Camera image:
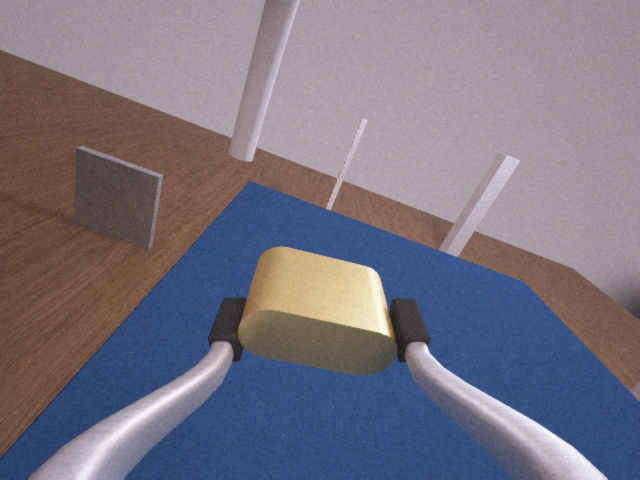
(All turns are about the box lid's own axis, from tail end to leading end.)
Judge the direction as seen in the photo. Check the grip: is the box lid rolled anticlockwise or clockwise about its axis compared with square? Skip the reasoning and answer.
Clockwise

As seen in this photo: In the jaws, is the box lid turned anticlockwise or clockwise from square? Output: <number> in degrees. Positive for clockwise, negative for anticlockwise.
16

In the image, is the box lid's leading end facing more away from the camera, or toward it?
Away

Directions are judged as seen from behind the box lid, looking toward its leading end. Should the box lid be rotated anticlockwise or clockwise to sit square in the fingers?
Anticlockwise
